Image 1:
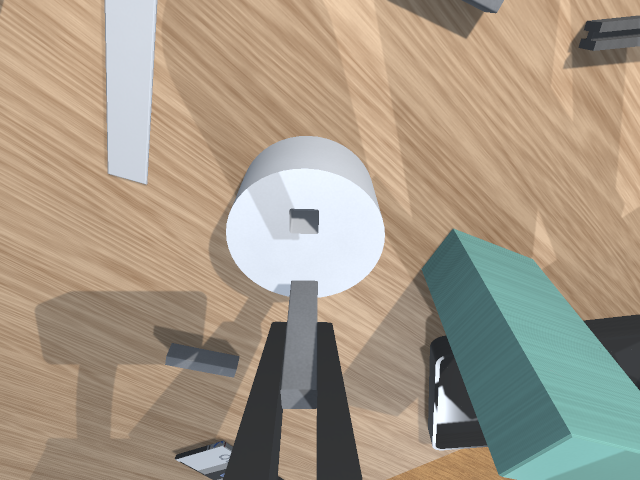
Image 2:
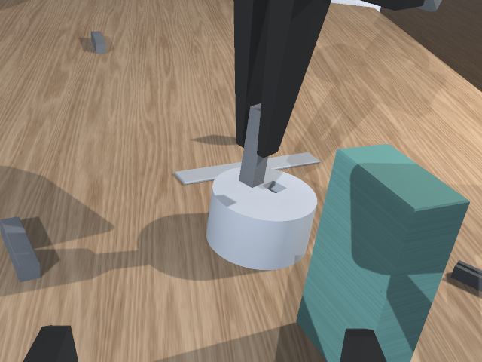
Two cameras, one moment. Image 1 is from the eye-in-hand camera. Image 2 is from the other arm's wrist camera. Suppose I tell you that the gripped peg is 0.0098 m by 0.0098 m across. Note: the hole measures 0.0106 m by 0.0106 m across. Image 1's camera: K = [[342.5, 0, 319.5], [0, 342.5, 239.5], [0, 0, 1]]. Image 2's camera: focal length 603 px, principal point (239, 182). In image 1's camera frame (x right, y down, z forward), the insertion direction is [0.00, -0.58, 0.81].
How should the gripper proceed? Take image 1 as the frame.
Move the gripped peg 2 mm to the left and 23 mm toward the viewer. Then guide it straight in.
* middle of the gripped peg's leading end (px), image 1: (304, 290)
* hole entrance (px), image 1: (304, 221)
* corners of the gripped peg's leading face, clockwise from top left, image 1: (290, 280), (317, 280), (317, 299), (291, 299)
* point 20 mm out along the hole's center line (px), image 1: (301, 256)
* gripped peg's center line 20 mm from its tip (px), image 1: (302, 333)
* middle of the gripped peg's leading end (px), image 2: (251, 181)
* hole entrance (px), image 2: (274, 186)
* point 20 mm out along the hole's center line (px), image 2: (280, 155)
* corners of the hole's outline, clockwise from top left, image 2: (261, 185), (273, 180), (287, 188), (275, 193)
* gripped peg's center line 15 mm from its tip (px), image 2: (255, 156)
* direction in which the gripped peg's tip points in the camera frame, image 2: [-0.13, 0.87, 0.48]
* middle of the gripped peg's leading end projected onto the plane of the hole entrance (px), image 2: (248, 199)
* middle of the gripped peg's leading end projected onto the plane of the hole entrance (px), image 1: (305, 270)
